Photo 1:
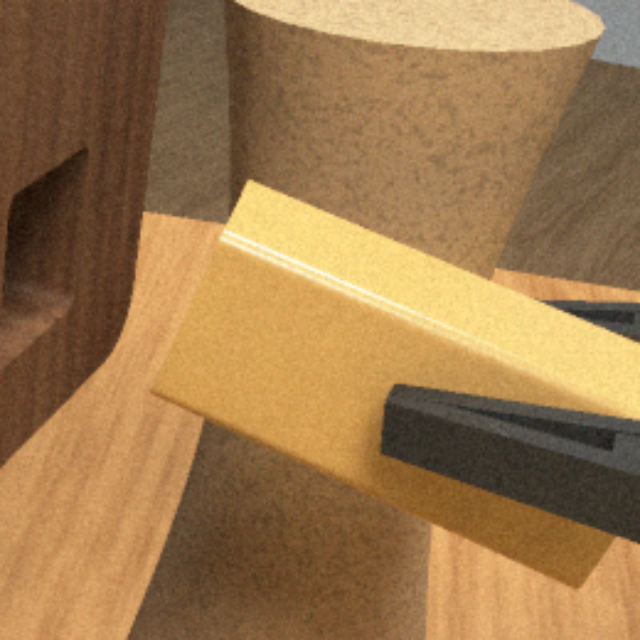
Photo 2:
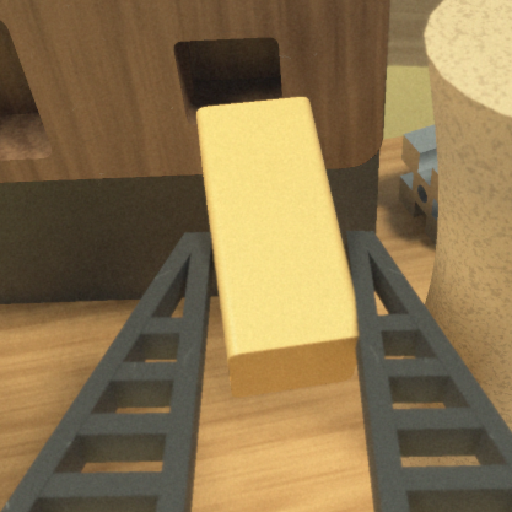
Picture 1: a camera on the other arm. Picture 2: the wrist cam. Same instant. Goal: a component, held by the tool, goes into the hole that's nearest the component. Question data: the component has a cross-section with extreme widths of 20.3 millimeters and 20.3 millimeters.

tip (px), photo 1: (200,284)
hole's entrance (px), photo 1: (44,256)
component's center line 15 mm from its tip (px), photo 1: (332,342)
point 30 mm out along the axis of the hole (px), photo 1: (315,327)
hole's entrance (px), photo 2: (230,83)
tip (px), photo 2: (253,137)
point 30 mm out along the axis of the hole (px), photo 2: (221,183)
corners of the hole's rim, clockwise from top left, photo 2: (171,41), (278,36), (284,122), (187,126)
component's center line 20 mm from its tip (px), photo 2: (270,228)
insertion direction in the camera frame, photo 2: [-0.01, -0.71, 0.71]
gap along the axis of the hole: 16.3 mm
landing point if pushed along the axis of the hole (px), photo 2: (256,86)
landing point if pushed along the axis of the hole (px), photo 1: (62,248)
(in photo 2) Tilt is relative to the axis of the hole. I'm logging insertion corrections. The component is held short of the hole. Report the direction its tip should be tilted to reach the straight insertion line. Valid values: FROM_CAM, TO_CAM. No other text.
FROM_CAM
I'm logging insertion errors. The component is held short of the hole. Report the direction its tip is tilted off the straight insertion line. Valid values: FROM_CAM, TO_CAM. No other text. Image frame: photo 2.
TO_CAM
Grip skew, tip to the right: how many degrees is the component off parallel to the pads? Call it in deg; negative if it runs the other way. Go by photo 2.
-9
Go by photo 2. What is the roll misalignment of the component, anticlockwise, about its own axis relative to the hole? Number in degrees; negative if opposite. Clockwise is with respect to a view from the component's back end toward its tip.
-4
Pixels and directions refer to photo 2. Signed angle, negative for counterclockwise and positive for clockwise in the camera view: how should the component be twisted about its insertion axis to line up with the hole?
-4°
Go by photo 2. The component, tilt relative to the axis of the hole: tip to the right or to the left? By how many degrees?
11 deg left
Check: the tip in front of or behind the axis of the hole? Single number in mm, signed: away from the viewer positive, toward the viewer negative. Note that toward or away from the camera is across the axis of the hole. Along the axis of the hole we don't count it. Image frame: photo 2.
+0.2
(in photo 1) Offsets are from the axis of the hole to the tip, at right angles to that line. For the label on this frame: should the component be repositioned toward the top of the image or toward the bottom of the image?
Bottom
